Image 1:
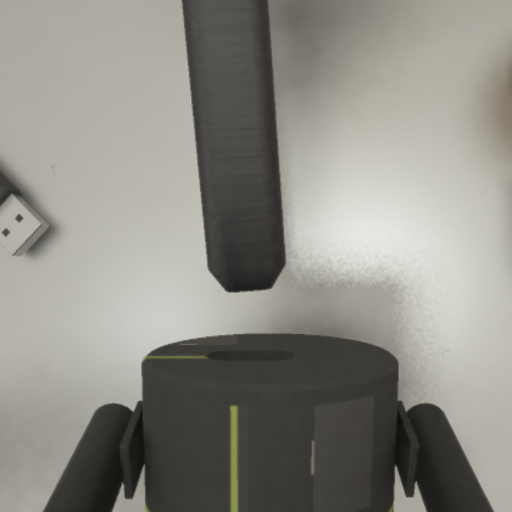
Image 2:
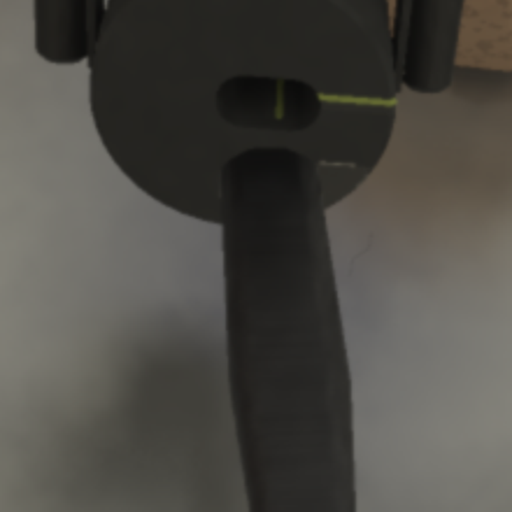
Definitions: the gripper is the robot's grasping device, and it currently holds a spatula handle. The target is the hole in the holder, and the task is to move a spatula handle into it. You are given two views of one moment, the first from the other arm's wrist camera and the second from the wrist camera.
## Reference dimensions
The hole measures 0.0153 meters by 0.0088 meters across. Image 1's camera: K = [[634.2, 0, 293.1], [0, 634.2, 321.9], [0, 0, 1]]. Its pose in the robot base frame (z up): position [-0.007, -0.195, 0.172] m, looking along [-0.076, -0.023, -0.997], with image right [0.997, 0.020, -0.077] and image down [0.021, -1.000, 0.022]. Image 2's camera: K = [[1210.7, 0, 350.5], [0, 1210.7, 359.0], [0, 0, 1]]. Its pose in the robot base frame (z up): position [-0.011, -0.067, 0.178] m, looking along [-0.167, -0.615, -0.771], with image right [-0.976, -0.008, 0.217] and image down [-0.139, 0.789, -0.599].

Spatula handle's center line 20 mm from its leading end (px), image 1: [239, 171]
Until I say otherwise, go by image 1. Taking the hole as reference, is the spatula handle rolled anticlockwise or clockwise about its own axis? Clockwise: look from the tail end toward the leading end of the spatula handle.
Anticlockwise
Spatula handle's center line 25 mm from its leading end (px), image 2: [278, 268]
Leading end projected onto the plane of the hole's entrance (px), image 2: [269, 115]
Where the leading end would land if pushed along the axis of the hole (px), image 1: [249, 353]
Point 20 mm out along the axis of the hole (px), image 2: [263, 187]
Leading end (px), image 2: [267, 161]
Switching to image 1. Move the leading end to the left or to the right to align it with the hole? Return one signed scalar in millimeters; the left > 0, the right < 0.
0
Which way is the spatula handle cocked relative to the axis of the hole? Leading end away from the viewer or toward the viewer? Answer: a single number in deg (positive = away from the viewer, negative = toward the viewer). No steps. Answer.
4.1
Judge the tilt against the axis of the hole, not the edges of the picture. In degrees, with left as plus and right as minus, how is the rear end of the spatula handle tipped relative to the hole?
+4.6°
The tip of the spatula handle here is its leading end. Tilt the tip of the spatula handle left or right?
Left
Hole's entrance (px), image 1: [250, 355]
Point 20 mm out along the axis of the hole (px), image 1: [250, 238]
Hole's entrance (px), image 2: [268, 103]
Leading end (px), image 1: [249, 289]
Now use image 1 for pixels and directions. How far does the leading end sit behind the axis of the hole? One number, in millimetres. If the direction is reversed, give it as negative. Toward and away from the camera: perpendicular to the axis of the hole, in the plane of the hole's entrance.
2
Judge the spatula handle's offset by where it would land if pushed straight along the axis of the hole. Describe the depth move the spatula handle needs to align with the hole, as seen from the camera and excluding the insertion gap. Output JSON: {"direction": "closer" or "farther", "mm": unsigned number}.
{"direction": "closer", "mm": 2}
